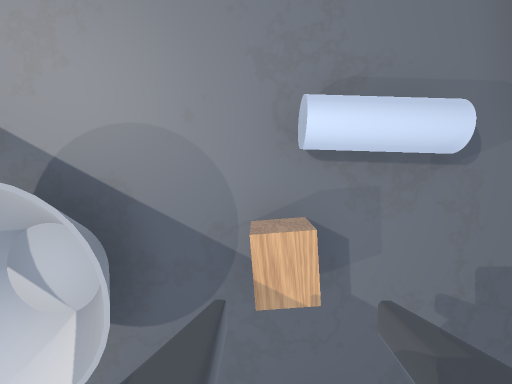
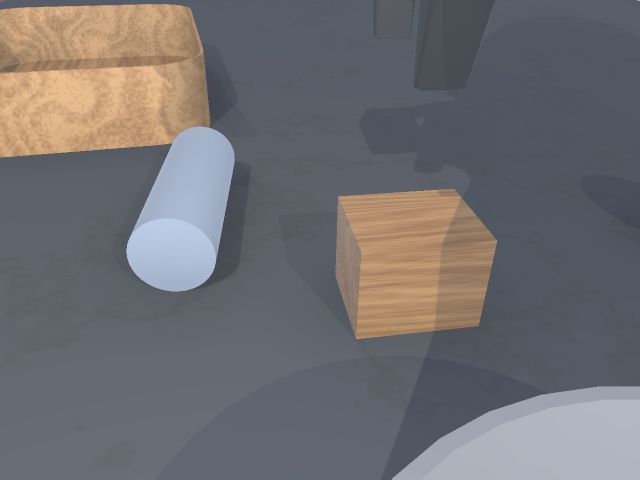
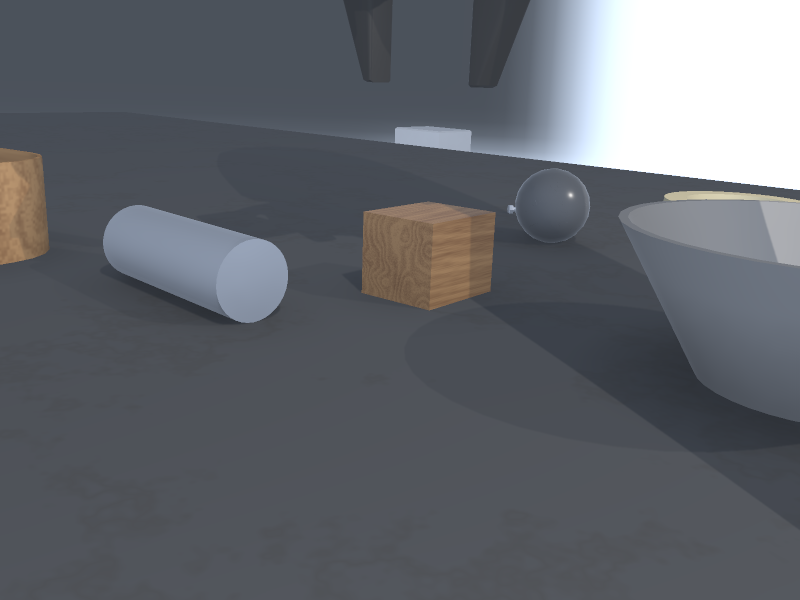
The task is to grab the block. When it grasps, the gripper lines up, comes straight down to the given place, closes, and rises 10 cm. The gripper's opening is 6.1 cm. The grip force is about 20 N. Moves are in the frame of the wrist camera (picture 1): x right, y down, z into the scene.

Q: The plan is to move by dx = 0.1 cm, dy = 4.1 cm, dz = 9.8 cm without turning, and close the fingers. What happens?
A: The fingers miss it, and close on air.
